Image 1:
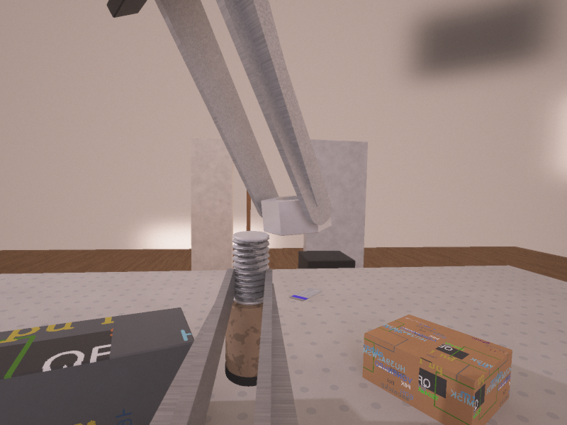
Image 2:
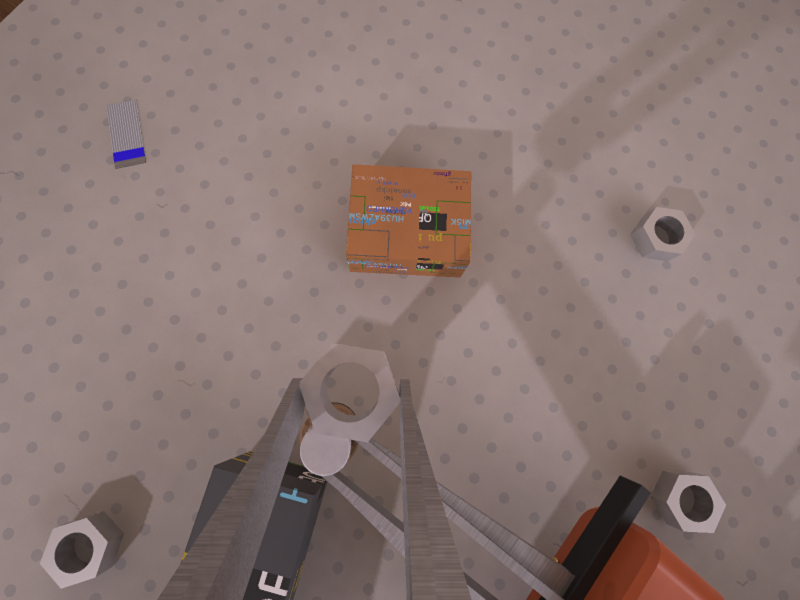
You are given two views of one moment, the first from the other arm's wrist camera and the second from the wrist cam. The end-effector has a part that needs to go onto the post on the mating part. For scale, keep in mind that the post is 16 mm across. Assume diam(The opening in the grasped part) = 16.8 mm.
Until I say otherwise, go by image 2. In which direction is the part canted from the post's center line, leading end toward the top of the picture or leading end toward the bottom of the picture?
up

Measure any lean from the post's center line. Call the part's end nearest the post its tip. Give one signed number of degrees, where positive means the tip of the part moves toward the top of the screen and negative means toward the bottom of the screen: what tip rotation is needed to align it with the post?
-4

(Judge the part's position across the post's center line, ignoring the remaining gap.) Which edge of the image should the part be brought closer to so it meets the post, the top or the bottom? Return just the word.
bottom

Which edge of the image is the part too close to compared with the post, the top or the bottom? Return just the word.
top

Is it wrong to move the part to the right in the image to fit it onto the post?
Yes

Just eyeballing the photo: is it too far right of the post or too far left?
It's too far right.
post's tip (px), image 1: [250, 234]
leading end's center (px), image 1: [297, 228]
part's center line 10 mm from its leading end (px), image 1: [295, 206]
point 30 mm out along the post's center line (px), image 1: [251, 161]
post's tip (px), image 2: [325, 450]
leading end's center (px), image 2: [353, 387]
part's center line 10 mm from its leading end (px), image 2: [350, 391]
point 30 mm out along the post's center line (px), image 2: [317, 469]
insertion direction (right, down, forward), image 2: [-0.10, 0.17, 0.98]
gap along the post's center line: 1.6 mm
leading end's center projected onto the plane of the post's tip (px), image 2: [353, 387]
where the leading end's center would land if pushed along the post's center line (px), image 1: [297, 232]
